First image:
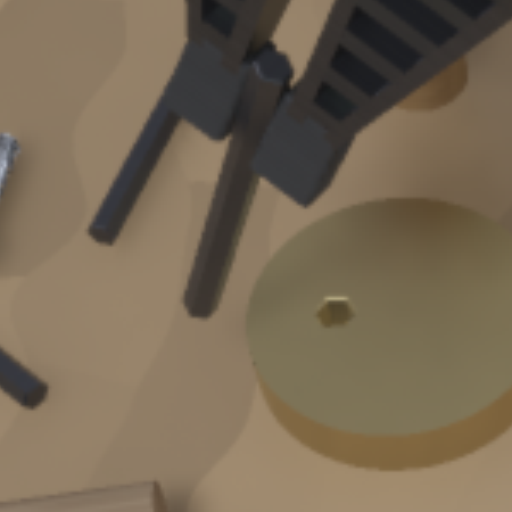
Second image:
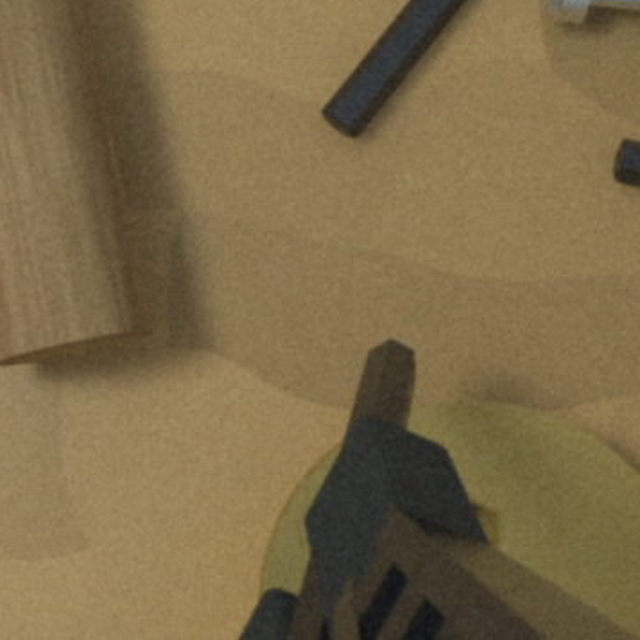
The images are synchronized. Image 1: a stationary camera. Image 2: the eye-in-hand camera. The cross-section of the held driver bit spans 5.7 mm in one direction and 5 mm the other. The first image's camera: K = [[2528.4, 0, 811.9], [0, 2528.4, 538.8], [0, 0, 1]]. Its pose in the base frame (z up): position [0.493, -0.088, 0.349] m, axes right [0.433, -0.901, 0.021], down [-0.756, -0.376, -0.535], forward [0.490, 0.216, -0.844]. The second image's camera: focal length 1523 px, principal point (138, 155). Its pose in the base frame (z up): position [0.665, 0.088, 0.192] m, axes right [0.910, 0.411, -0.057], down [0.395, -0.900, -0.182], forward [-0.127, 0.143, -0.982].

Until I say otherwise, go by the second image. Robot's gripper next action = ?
Swing the held driver bit's back end 10 degrees to the right and 19 degrees toward the top of the picture, pivoting on its tip. Move the held driver bit 10 mm to the right and 18 mm toward the bottom of the picture. Then guide it straight in.
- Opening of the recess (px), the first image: (335, 311)
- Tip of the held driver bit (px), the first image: (199, 305)
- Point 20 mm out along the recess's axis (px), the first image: (318, 235)
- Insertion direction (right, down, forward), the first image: [-0.02, 0.54, 0.84]
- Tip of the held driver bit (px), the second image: (392, 362)
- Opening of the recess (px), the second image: (474, 530)
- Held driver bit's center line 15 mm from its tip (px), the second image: (382, 406)
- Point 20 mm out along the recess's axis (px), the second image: (506, 542)
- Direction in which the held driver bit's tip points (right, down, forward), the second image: [0.23, -0.15, 0.96]
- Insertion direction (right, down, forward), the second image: [0.06, 0.18, 0.98]
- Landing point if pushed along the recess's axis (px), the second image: (379, 368)
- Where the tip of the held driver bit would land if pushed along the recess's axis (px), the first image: (215, 358)
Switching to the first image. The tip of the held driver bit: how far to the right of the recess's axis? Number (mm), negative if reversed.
-21
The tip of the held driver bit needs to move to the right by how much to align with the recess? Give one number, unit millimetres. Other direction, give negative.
21
